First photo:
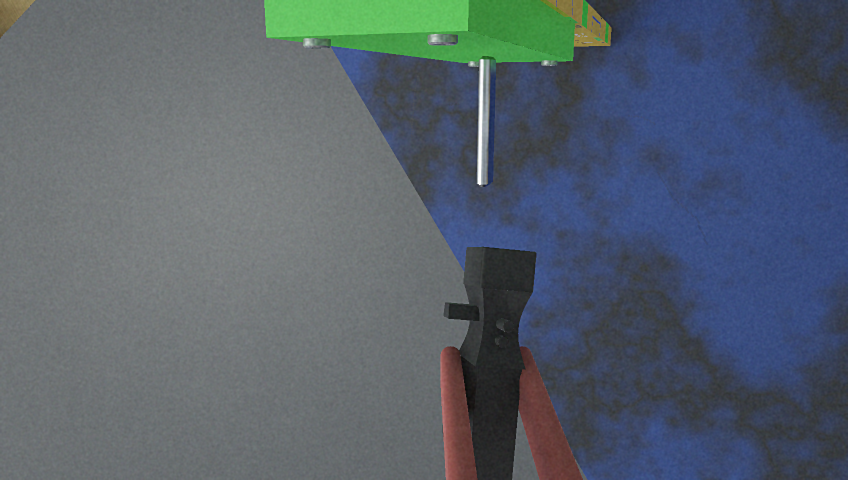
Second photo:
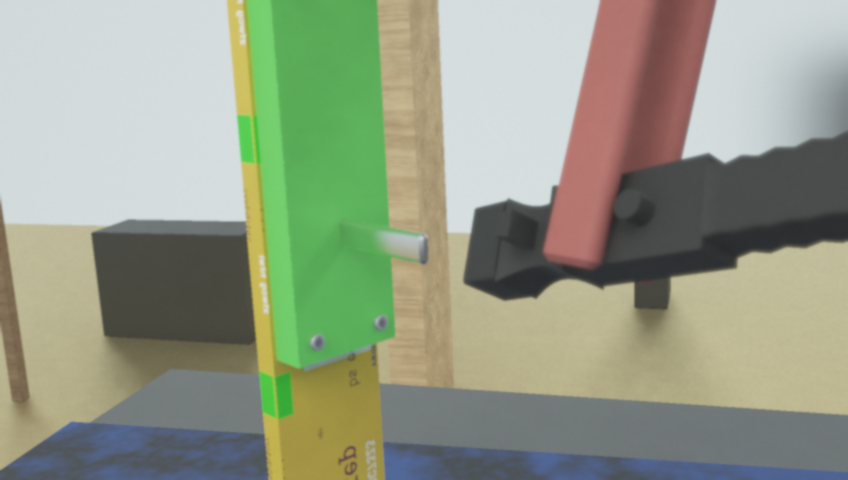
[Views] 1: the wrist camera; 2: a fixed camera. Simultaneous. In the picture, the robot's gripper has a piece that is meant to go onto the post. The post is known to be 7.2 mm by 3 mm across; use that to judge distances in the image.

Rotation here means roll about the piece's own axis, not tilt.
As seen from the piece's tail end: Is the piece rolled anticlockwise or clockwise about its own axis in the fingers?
clockwise
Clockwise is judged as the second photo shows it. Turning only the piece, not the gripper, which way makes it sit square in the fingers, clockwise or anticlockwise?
anticlockwise
